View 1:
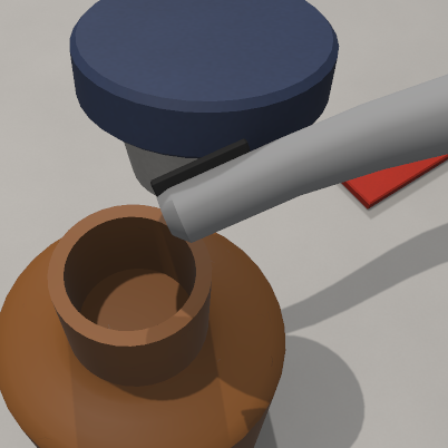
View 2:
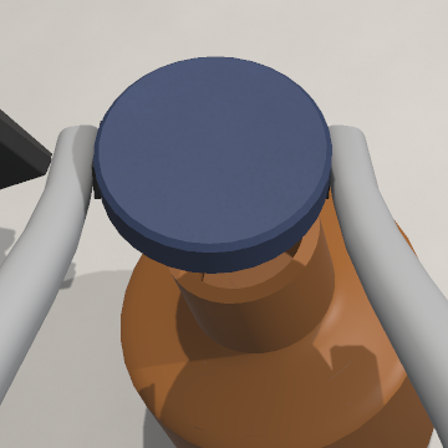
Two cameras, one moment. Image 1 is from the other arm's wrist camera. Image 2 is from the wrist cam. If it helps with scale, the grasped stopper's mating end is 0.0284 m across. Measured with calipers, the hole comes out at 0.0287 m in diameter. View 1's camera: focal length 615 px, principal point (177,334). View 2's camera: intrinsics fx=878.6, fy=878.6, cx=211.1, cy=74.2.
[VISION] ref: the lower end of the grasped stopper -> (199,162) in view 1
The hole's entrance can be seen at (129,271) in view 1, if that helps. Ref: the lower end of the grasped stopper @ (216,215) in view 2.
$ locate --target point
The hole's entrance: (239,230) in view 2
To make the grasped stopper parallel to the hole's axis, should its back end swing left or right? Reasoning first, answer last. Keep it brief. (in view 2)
Bottom at (216,215)
20 mm back along its center line: (212,153)
If it were straight, that would be at (188,150)
The difference has a component of 21.2 px right
At about 5.9 px/mm, that's 21.2 / 5.9 = 3.6 mm
Its back end leans asin(3.6 / 20) = 10° that way, so its bottom points left
So: left
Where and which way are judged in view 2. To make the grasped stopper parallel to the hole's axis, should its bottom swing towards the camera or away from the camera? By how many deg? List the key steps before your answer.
Bottom at (216,215)
20 mm back along its center line: (212,153)
If it were straight, that would be at (188,150)
The difference has a component of 11.0 px towards the camera
At about 4.46 px/mm, that's 11.0 / 4.46 = 2.5 mm
Its back end leans asin(2.5 / 20) = 7° that way, so its bottom points away from the camera
So: 7° towards
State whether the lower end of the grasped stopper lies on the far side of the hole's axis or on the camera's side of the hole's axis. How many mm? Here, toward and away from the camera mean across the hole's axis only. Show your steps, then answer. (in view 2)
View 2: bottom at (216,215), hole at (239,230)
View 1: bottom at (199,162), hole at (129,271)
Let g be the gap along the axis, d the offset away from view 2's camera, and s the offset to the right in view 2
s ≈ -3.3 mm
In view 2 it looks 4.2 mm out along the axis: 0.58 g + 0.82 d + 0.01 s = 4.2
In view 1 it looks 17.2 mm out along the axis: 0.52 g - 0.32 d + 0.79 s = 17.2
Solving: g = 28.8 mm, d = -15.2 mm
So: 15.2 mm to the camera's side
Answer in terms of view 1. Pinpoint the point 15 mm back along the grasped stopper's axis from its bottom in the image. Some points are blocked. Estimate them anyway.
(202,83)
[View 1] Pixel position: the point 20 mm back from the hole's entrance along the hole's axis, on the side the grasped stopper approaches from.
(121,215)
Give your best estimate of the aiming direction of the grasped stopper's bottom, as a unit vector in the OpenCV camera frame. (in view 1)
[0.00, 0.61, 0.79]
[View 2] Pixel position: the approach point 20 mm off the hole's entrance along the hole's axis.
(218,177)
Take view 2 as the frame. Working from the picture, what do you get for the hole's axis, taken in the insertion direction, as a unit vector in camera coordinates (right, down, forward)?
[0.24, 0.67, 0.70]
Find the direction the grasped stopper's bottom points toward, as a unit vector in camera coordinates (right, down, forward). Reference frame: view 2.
[0.03, 0.64, 0.77]
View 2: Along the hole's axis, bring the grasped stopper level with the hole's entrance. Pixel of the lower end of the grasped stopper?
(248,291)
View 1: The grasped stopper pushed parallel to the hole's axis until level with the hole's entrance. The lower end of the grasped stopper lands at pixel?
(196,250)
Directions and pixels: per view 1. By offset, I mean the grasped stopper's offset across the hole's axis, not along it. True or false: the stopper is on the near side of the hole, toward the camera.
False
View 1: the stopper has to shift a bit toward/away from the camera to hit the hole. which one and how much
toward, 4.2 mm
